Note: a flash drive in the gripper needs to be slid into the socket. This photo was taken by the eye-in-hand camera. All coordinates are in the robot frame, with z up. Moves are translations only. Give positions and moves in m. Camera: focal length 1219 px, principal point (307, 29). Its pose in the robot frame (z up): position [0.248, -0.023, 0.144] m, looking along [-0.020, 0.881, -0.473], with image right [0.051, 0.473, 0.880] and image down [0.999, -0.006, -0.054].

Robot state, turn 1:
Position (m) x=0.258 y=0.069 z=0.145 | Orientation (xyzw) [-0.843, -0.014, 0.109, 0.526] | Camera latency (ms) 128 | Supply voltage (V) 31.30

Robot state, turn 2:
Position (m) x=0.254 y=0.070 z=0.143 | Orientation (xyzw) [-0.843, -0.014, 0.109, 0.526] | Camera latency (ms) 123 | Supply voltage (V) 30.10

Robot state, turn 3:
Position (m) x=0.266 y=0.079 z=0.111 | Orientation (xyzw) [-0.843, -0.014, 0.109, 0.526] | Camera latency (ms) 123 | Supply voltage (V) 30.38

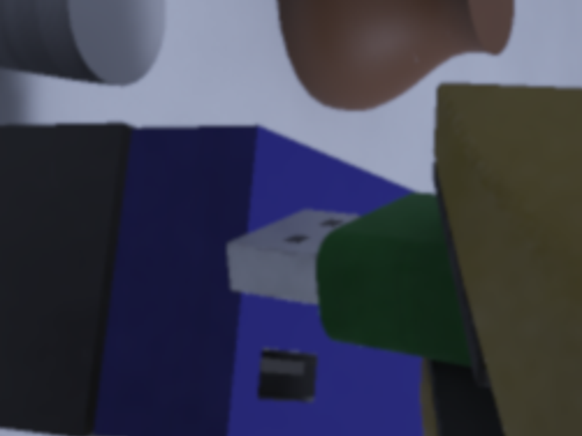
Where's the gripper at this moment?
x=0.266 y=0.079 z=0.111
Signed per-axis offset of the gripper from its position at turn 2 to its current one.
x=0.012 y=0.009 z=-0.032
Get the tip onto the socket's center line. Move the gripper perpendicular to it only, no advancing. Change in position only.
x=0.016 y=0.015 z=0.000
